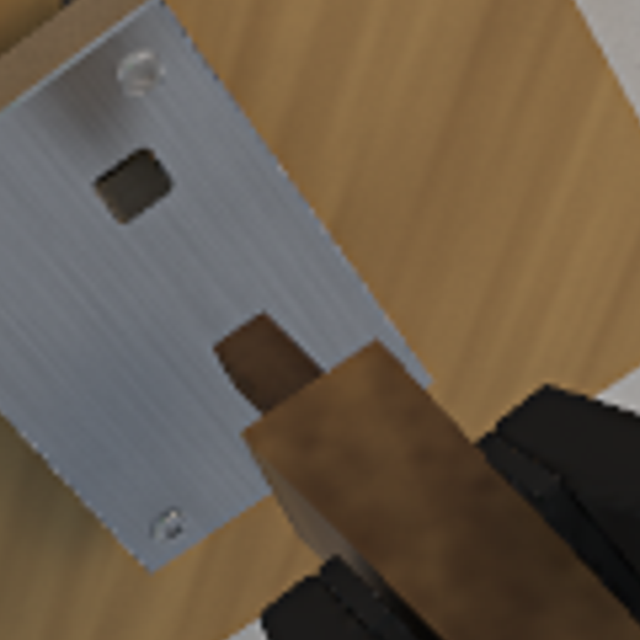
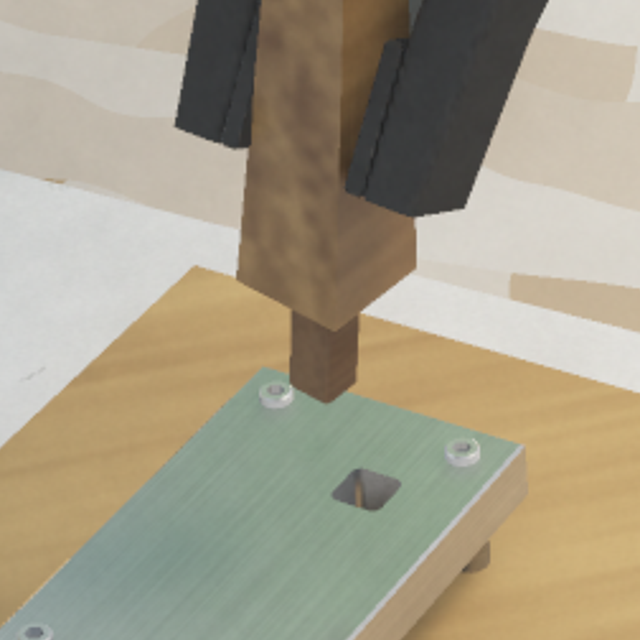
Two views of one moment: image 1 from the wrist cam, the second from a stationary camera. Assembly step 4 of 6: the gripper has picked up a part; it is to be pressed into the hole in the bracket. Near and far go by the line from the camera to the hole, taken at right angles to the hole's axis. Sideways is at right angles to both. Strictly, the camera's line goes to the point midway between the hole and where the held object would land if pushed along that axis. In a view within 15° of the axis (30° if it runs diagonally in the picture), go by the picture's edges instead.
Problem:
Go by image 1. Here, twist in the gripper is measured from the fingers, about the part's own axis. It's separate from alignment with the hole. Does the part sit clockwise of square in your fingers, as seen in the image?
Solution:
Yes
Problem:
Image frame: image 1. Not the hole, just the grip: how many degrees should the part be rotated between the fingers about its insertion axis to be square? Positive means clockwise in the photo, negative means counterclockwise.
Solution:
-7°
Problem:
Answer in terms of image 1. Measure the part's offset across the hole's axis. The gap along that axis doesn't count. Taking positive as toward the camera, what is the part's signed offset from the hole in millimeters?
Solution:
-7.2 mm
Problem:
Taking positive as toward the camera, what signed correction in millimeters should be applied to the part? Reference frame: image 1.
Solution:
+7.2 mm
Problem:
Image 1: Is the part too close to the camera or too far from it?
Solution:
Too far
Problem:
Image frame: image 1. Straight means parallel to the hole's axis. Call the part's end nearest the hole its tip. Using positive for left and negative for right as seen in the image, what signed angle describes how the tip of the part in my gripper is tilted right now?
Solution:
7°
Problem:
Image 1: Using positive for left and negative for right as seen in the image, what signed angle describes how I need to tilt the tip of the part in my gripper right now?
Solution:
-7°
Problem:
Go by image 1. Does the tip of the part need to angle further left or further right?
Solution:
Further right
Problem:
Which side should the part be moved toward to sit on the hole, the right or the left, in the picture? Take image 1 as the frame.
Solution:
left
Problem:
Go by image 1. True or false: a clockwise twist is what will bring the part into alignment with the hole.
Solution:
False
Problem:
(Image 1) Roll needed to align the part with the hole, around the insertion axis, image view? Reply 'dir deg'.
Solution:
ccw 7
